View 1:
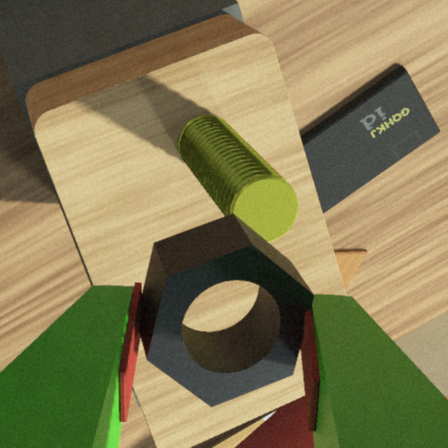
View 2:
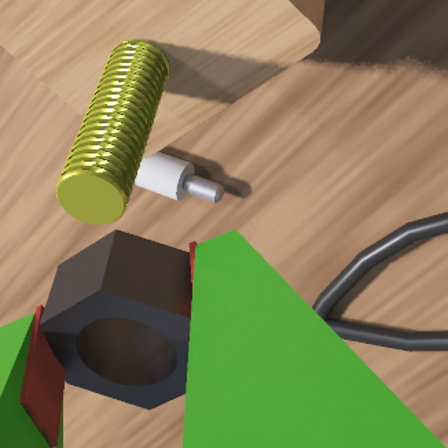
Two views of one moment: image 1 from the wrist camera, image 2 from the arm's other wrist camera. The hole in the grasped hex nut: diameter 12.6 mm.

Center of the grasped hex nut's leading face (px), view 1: (213, 289)
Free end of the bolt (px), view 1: (265, 210)
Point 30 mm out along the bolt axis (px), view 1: (341, 297)
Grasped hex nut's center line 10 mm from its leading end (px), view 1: (231, 326)
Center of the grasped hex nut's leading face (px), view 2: (139, 289)
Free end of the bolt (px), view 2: (90, 199)
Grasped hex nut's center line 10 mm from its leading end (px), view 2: (126, 351)
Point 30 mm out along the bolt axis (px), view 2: (33, 358)
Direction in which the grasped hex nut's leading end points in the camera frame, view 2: [0.20, -0.55, 0.81]
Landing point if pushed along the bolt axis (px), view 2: (170, 175)
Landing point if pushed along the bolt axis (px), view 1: (175, 225)
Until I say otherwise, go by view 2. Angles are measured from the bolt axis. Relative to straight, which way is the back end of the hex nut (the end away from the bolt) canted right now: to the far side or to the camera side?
Camera side
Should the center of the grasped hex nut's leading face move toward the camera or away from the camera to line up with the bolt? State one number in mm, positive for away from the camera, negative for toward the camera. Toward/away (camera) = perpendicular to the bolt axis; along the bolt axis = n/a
10.6
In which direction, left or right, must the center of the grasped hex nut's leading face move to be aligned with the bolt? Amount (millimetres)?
Left, 10.6 mm
